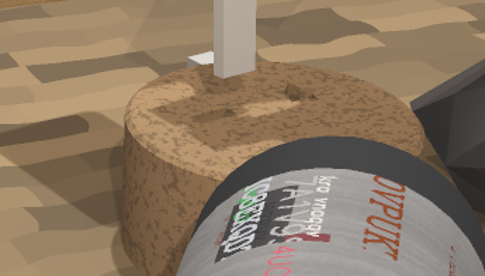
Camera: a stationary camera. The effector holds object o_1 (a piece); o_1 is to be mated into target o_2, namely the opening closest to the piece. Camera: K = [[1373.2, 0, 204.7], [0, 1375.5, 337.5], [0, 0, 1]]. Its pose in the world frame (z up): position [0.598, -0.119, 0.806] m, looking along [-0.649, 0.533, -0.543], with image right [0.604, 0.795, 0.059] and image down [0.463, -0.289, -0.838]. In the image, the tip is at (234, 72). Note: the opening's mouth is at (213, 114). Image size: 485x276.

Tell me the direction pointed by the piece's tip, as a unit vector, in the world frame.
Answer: [0.10, 0.00, -1.00]
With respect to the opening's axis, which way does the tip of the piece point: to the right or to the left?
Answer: Right
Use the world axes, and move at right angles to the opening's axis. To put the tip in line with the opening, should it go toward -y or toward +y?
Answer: -y
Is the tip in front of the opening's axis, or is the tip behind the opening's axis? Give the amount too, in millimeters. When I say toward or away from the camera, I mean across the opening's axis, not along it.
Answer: 4 mm behind
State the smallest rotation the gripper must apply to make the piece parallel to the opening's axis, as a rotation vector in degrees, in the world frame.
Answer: [0, 6, 0]
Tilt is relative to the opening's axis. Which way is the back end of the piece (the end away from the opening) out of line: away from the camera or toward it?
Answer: Away from the camera
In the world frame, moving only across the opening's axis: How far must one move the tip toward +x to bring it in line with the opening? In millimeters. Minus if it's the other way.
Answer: 0
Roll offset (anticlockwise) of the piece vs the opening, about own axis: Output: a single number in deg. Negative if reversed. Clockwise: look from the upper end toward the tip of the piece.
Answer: 2
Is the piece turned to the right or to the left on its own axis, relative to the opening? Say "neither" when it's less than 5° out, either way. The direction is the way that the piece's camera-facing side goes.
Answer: neither
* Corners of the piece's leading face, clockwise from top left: (213, 74), (245, 66), (255, 70), (223, 78)
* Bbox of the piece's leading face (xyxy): [213, 66, 255, 78]
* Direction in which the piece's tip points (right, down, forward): [0.00, 0.88, 0.48]
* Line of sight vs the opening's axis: 66°
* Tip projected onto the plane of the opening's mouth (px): (231, 109)
